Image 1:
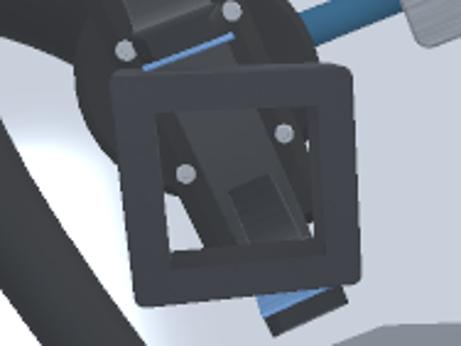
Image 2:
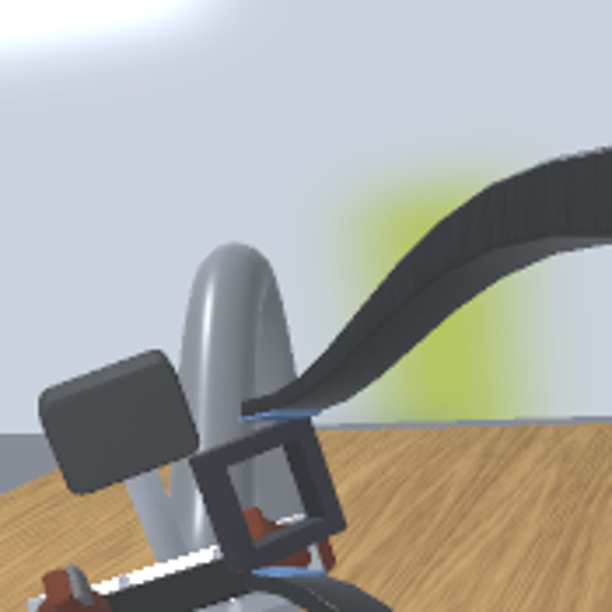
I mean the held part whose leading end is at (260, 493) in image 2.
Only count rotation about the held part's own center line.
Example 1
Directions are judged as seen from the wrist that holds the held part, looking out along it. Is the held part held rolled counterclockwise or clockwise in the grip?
counterclockwise
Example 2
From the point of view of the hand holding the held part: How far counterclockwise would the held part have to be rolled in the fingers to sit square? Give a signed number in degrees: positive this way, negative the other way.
-19
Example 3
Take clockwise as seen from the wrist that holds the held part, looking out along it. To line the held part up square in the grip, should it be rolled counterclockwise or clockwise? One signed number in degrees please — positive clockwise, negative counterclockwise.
19
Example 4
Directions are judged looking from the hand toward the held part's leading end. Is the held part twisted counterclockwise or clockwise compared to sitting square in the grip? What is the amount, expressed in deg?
counterclockwise, 19 degrees
